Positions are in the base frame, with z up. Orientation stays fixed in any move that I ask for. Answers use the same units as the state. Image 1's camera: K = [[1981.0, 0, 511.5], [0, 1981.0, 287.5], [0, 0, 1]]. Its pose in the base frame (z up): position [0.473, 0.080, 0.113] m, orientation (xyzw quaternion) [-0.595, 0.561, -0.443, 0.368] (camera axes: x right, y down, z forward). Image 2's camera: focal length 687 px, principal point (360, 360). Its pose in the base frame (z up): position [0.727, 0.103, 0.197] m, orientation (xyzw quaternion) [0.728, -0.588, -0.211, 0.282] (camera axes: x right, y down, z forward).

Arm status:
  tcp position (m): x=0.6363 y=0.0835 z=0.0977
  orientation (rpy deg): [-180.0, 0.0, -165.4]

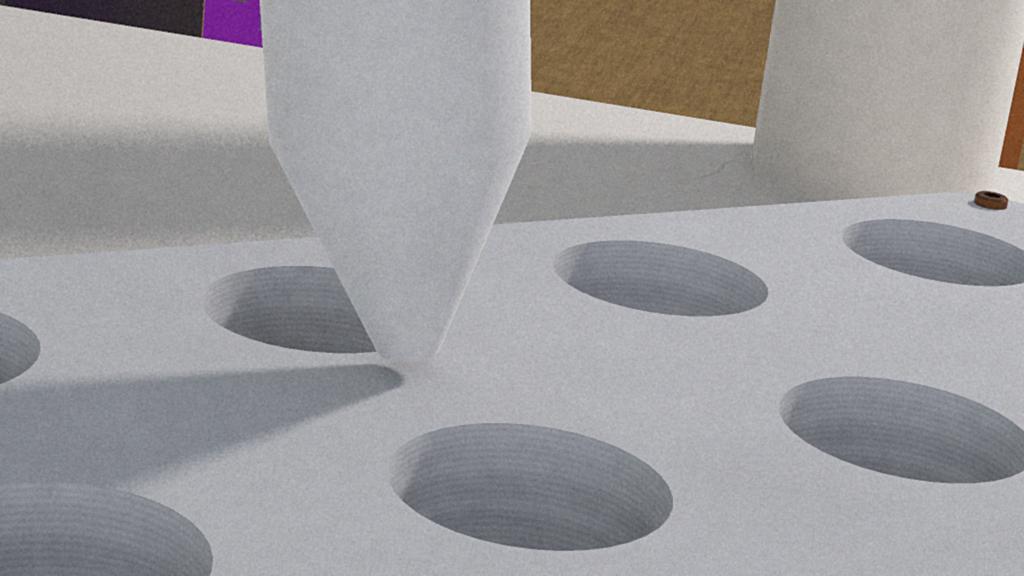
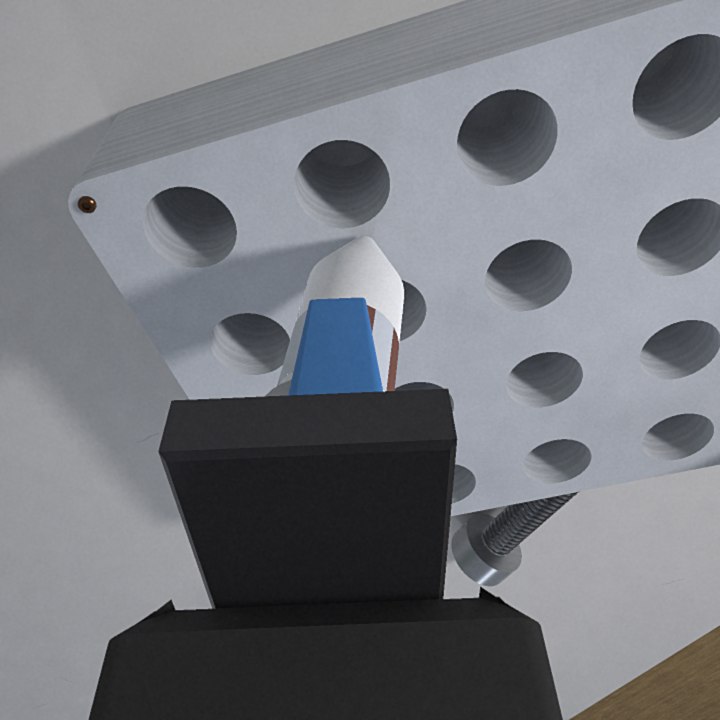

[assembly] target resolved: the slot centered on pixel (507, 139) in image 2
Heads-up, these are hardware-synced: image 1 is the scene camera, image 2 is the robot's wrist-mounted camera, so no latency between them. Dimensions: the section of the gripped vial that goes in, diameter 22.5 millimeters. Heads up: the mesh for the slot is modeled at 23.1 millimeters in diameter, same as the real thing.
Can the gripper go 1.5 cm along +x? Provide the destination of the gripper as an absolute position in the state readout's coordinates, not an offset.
x=0.6513 y=0.0835 z=0.0977
